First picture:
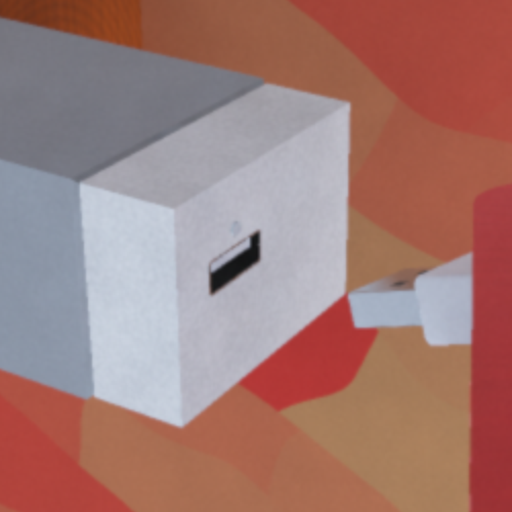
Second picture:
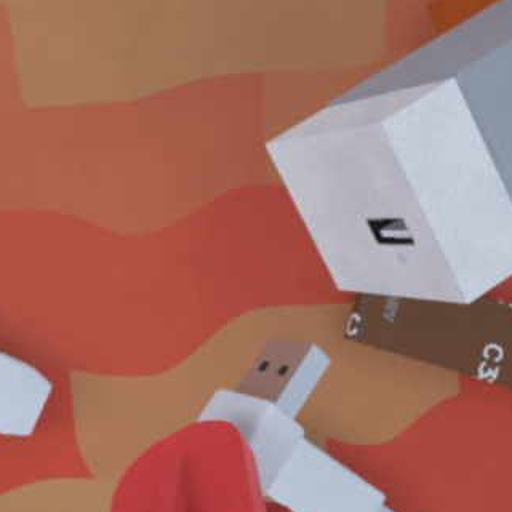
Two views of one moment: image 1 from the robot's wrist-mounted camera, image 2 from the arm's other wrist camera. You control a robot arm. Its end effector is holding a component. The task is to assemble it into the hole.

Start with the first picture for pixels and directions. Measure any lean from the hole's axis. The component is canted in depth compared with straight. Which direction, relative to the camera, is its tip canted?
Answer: Away from the camera
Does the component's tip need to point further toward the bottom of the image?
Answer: No
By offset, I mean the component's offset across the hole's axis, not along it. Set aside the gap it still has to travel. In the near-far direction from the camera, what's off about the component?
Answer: It's too near the camera.
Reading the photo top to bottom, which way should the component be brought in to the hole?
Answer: Toward the bottom
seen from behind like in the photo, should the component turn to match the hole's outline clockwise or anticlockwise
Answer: anticlockwise
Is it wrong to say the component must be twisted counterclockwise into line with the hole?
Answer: No
